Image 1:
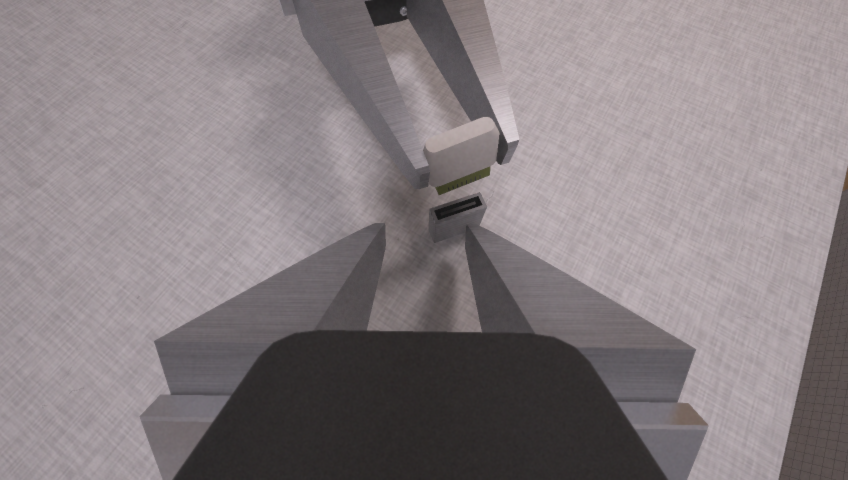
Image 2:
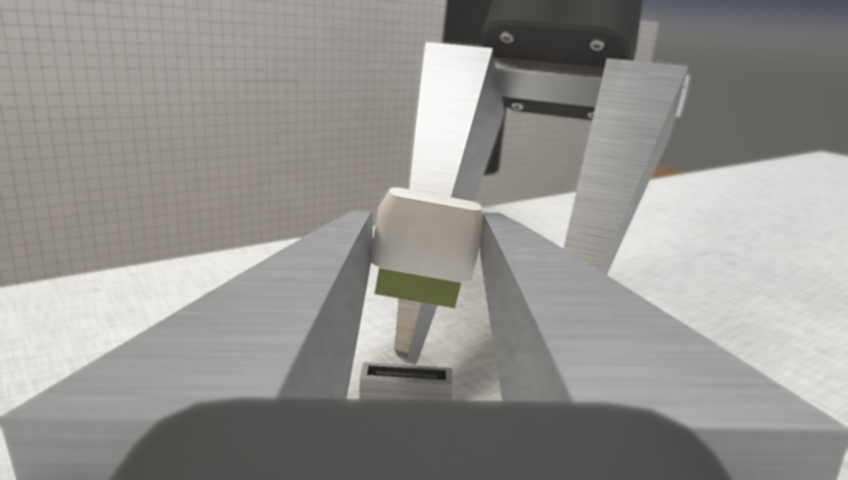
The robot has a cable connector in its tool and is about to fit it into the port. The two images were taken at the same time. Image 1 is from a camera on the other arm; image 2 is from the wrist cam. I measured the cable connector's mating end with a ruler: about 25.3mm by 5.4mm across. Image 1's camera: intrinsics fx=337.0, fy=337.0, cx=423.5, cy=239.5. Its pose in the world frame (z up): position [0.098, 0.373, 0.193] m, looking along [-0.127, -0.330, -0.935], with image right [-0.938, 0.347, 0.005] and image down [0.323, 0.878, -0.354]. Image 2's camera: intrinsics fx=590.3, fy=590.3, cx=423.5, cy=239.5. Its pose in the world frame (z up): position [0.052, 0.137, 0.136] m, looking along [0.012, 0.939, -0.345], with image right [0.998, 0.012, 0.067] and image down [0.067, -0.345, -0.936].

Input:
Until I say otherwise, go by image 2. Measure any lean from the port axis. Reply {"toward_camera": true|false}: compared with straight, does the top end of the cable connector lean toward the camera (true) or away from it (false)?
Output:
{"toward_camera": true}

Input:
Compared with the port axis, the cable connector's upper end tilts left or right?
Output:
Right

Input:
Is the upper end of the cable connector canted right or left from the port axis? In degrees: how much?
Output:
Right, 7 degrees
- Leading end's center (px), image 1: x=462, y=181
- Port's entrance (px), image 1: x=458, y=207
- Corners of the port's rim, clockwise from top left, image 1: x=433, y=210, x=478, y=195, x=482, y=205, x=437, y=220
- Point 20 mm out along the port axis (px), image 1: x=462, y=189
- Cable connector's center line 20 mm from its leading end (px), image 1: x=460, y=155
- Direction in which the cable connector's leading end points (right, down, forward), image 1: [0.13, 0.36, 0.92]
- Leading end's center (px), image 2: x=414, y=297
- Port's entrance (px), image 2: x=406, y=372
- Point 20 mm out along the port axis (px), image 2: x=410, y=318
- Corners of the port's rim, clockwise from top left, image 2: x=368, y=365, x=446, y=370, x=446, y=380, x=366, y=375
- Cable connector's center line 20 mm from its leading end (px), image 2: x=427, y=239
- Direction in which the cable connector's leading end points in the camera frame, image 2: [-0.19, 0.90, 0.40]
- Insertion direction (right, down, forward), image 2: [-0.07, 0.94, 0.34]
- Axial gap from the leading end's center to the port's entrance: 0.0275 m
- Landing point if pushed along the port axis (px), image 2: x=409, y=373
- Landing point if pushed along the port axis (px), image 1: x=456, y=207
